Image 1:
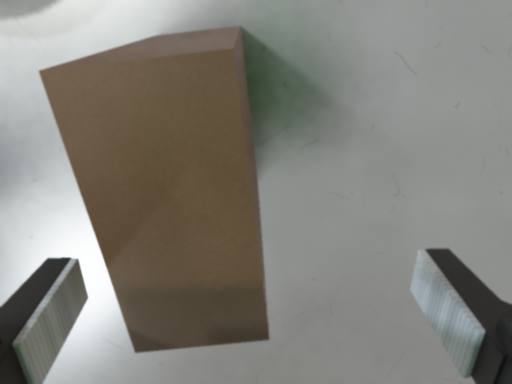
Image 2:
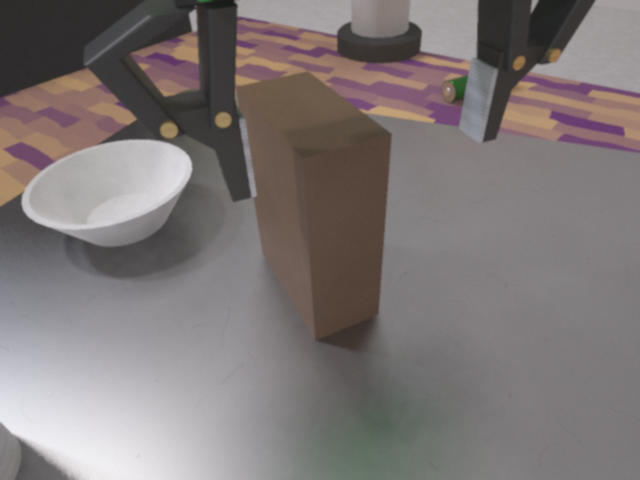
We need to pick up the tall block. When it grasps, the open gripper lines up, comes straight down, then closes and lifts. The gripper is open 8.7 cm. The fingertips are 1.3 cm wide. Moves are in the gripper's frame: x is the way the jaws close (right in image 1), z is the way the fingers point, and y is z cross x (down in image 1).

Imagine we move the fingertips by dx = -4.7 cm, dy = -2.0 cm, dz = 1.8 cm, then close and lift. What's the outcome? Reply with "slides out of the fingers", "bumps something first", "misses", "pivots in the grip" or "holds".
bumps something first
